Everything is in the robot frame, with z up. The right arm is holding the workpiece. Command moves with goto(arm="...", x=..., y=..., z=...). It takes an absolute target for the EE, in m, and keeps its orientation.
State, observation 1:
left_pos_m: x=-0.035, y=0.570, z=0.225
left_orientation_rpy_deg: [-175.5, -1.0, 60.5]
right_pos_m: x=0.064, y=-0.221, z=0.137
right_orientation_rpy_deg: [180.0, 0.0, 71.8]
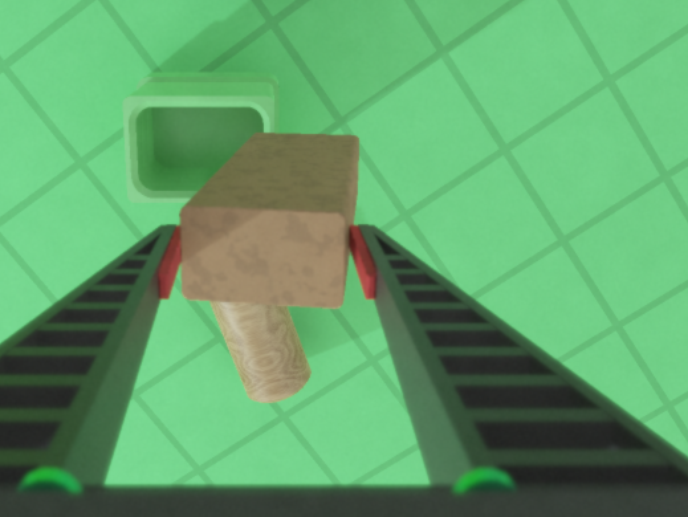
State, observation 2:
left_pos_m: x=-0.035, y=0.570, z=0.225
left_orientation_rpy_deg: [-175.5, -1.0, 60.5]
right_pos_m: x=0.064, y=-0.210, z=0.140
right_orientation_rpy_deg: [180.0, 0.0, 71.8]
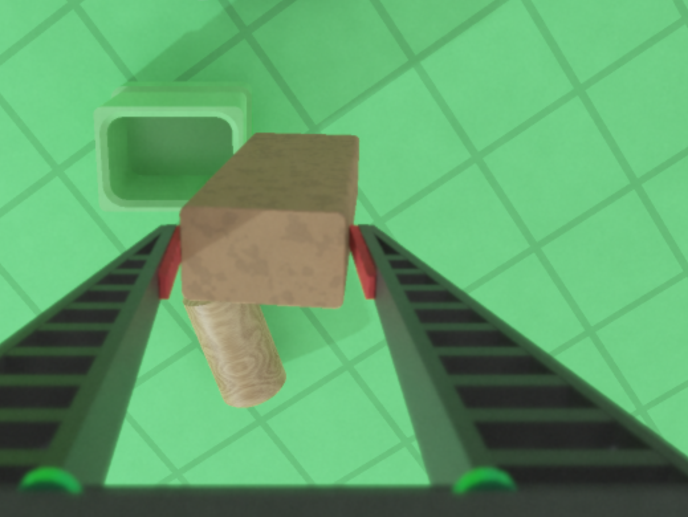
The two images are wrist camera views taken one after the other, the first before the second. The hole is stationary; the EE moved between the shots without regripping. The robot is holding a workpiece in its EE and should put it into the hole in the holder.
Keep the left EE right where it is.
goto(arm="left", x=-0.035, y=0.570, z=0.225)
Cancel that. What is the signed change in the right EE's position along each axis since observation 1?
x=0.000, y=0.011, z=0.003
